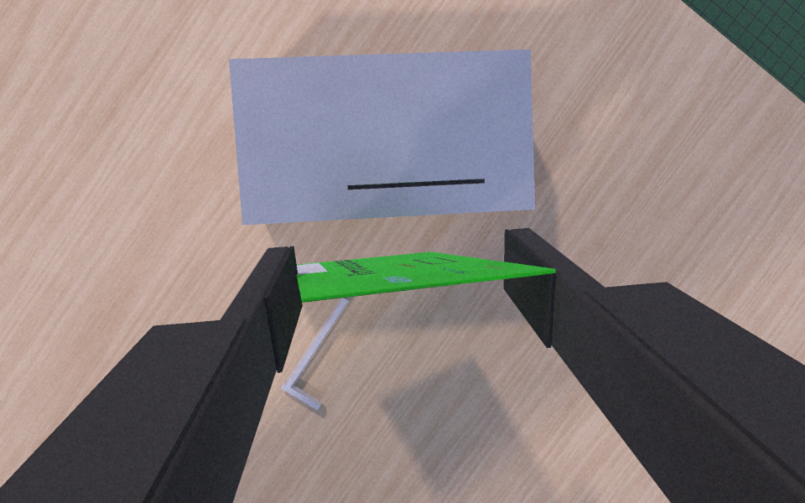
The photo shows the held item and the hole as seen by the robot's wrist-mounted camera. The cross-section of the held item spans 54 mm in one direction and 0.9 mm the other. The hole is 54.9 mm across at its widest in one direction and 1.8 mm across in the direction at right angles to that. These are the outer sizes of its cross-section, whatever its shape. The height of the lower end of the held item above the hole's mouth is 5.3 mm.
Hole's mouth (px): (416, 184)
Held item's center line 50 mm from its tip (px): (396, 269)
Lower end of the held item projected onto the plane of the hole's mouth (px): (365, 257)
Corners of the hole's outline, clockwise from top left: (349, 185), (483, 178), (483, 183), (349, 189)
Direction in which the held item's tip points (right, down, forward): [-0.25, -0.04, 0.97]
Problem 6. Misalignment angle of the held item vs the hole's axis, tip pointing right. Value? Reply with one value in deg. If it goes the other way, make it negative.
-11
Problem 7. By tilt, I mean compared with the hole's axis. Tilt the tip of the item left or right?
Right
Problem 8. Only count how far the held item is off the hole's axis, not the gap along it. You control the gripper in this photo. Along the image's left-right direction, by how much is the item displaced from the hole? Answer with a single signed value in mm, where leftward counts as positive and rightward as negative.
+20.6 mm
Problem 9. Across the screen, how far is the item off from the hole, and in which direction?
20.6 mm to the left
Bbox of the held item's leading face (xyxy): [297, 252, 428, 266]
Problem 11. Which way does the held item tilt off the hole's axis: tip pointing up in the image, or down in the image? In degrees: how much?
Down, 2°
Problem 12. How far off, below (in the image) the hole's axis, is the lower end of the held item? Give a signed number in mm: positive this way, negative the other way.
29.4
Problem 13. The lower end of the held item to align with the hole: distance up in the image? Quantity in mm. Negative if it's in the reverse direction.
29.4
